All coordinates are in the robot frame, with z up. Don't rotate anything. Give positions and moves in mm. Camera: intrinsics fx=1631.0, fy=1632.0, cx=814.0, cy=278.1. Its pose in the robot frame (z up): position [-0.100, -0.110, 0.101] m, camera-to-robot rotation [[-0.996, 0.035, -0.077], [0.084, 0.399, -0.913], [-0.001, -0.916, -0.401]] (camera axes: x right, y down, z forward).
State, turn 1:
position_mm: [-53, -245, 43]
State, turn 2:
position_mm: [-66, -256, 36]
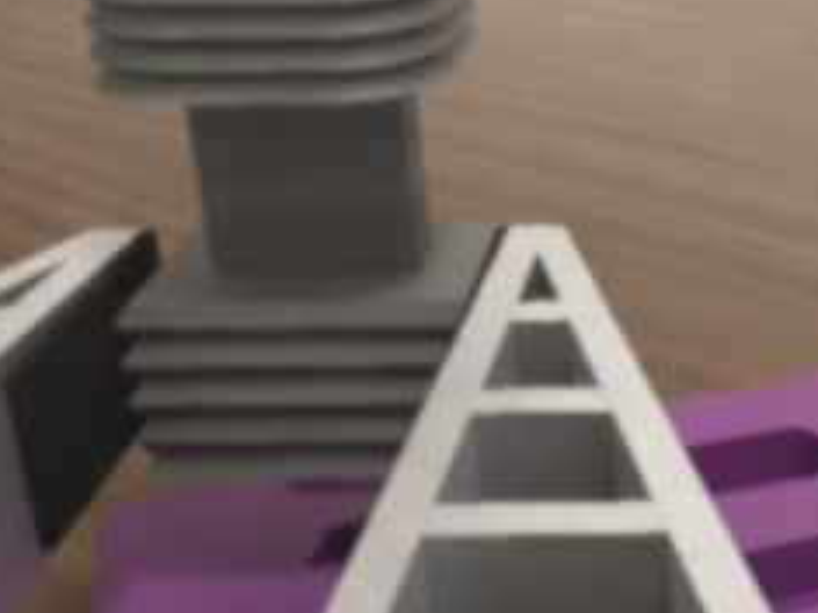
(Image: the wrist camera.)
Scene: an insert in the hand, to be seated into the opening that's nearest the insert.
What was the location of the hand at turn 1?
[-53, -245, 43]

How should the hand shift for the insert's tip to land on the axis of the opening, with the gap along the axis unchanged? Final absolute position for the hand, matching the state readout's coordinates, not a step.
[-68, -256, 36]

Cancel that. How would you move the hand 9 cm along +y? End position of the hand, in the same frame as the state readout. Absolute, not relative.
[-66, -166, 36]
